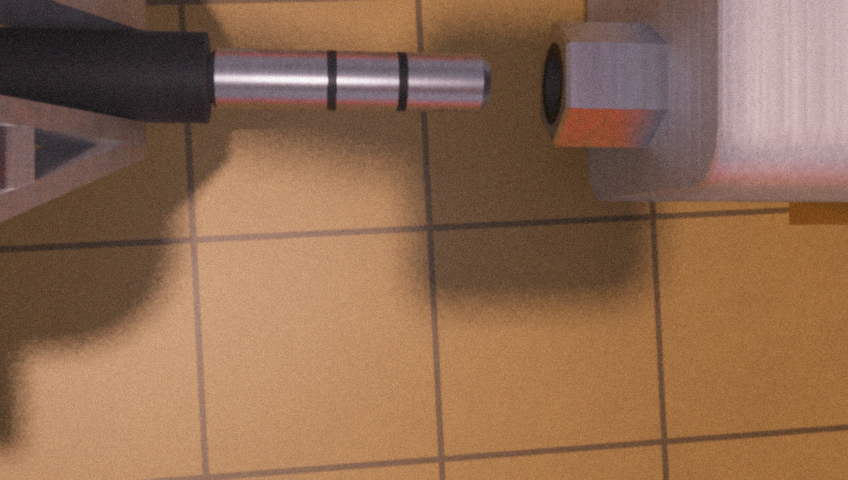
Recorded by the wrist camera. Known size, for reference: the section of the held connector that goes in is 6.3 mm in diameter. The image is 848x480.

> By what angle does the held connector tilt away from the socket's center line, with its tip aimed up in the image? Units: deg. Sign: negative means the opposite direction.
0.0

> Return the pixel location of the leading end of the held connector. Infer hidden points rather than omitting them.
(487, 83)

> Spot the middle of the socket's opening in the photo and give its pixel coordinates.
(552, 83)

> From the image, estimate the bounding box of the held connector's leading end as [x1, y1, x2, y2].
[483, 62, 490, 103]

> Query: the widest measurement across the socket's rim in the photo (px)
60 px

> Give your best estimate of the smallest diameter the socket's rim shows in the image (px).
15 px

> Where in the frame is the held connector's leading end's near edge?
(490, 83)

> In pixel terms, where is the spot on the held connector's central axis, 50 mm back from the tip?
(10, 74)

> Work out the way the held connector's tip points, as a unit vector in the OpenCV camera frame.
[0.99, 0.00, 0.12]

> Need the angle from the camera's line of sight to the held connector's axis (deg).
79.6°

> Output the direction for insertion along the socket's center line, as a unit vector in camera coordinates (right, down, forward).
[0.99, 0.00, 0.12]

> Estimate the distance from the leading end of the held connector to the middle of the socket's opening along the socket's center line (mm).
7.3 mm

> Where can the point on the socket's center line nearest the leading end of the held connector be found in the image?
(487, 82)

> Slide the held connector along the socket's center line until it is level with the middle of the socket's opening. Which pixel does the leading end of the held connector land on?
(552, 84)
